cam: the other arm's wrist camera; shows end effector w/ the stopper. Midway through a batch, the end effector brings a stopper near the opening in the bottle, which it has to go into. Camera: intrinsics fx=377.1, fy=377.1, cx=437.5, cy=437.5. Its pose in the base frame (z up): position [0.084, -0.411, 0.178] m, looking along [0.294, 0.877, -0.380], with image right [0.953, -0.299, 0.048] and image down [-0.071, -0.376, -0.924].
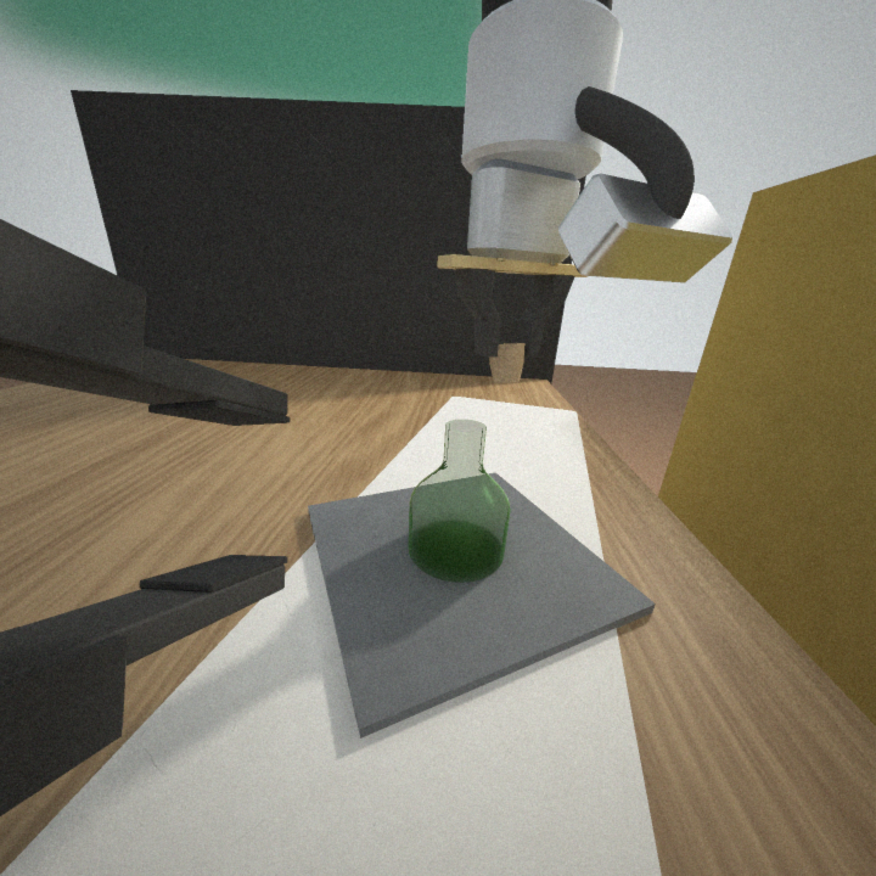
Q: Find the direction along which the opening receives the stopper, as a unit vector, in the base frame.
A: [0.00, 0.00, -1.00]
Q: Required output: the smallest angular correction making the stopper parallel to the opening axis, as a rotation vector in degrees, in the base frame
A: [10, 2, 0]
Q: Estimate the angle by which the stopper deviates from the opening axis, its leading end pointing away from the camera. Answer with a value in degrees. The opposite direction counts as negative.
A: -8
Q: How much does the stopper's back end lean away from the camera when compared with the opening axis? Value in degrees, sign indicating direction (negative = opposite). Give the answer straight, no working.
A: +8
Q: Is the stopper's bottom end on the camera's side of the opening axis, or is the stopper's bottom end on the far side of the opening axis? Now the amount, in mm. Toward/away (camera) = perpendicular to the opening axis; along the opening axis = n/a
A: 16 mm to the far side
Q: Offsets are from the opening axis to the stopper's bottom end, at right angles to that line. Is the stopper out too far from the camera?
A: Yes
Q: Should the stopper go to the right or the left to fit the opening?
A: It should go to the left.
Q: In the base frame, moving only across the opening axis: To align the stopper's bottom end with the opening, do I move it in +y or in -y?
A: -y
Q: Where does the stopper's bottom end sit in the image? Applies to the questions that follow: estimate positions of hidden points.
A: (506, 381)
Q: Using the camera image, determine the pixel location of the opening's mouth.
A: (466, 425)
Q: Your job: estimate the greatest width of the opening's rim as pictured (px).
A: 34
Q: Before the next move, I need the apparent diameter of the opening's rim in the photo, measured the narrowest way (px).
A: 12
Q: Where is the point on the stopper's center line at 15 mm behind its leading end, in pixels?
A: (506, 356)
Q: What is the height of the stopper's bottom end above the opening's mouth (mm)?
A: 26
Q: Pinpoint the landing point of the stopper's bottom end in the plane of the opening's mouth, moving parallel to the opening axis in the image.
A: (501, 420)
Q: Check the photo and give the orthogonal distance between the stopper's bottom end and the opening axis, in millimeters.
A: 27
